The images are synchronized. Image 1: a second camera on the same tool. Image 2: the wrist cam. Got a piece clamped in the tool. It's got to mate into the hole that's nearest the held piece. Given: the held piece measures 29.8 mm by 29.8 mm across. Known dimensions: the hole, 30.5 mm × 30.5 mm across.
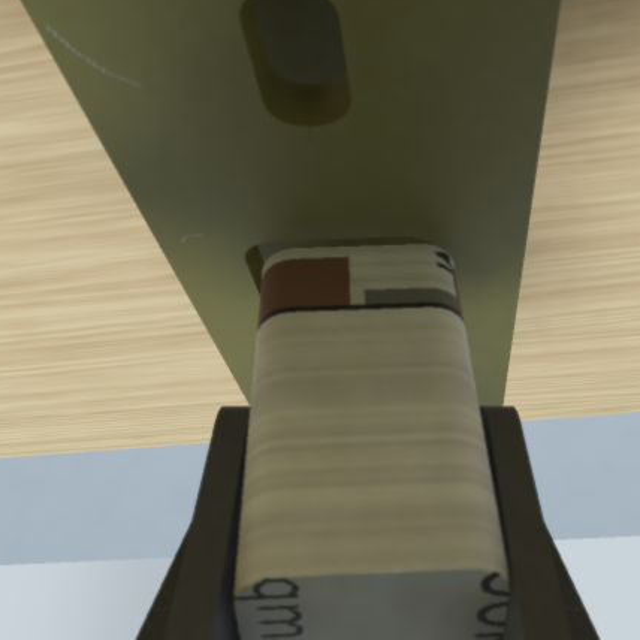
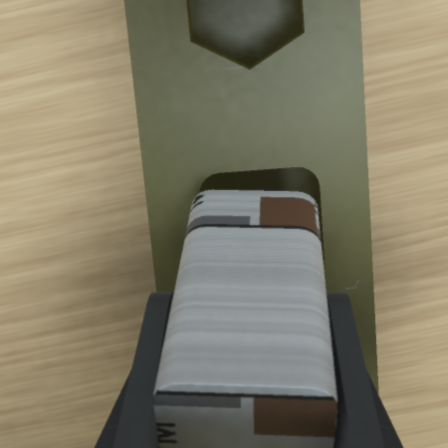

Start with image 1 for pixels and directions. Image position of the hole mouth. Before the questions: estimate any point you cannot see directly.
(347, 283)
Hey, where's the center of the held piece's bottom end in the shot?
(359, 314)
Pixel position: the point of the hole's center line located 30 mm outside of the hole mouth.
(344, 475)
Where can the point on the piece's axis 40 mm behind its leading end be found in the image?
(369, 562)
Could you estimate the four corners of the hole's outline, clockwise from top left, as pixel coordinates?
(238, 242), (438, 235), (440, 318), (271, 324)
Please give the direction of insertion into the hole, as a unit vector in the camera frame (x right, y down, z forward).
[0.00, -0.79, 0.61]
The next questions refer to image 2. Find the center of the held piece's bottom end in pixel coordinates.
(254, 239)
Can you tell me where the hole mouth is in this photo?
(262, 227)
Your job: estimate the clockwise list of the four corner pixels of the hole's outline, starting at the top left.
(197, 174), (318, 165), (325, 279), (207, 288)
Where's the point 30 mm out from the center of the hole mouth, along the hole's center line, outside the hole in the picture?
(265, 286)
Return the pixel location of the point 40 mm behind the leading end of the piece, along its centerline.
(247, 392)
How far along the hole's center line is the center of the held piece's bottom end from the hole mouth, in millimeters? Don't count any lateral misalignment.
6 mm
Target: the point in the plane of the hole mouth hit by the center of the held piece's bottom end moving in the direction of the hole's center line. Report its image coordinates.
(254, 230)
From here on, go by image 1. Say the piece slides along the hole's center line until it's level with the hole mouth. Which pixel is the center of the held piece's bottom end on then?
(359, 282)
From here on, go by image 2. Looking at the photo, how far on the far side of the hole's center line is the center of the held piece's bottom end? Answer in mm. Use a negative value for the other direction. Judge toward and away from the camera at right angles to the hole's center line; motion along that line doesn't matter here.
1
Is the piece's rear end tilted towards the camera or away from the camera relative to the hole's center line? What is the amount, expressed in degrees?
Away, 19°
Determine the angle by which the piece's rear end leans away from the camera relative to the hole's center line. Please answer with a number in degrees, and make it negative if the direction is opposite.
19
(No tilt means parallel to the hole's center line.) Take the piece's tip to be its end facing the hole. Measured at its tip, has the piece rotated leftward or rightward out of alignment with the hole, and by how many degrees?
Rightward, 3°
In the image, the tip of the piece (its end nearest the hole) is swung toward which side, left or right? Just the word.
right
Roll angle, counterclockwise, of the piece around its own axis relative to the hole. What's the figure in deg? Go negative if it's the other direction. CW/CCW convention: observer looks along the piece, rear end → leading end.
-4
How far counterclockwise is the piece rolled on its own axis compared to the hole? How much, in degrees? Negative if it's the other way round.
-4
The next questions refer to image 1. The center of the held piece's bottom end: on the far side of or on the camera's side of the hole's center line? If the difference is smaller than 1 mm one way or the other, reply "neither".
neither
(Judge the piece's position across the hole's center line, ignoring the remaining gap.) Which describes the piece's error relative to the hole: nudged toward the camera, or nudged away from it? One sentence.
It's nudged toward the camera.
